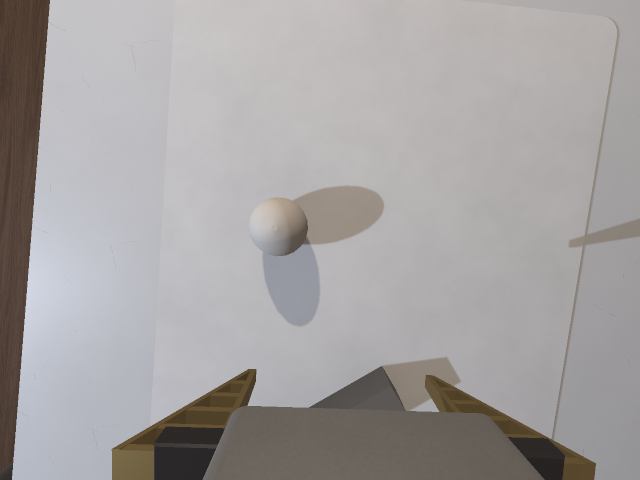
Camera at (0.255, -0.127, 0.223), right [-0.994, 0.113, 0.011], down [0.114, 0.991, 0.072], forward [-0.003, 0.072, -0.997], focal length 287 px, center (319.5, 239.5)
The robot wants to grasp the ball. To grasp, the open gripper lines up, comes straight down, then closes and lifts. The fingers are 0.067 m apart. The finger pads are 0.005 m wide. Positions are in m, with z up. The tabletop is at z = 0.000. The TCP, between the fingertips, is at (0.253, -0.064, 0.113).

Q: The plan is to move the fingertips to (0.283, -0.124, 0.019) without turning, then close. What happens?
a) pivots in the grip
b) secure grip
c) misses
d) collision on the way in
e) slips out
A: b

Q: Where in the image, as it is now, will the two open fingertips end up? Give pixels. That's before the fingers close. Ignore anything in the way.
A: (230, 225) and (325, 229)

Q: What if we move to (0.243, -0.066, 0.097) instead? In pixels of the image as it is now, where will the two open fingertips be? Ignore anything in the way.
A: (285, 348) and (433, 353)

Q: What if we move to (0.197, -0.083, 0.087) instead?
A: (378, 293) and (516, 298)

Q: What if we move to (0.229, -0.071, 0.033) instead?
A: (315, 295) and (414, 299)

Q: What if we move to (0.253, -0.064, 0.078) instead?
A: (270, 338) and (399, 343)

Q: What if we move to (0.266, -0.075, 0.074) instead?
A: (243, 316) and (369, 321)

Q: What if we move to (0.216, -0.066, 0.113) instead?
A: (349, 359) and (517, 365)

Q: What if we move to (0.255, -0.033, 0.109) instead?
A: (263, 441) and (423, 446)
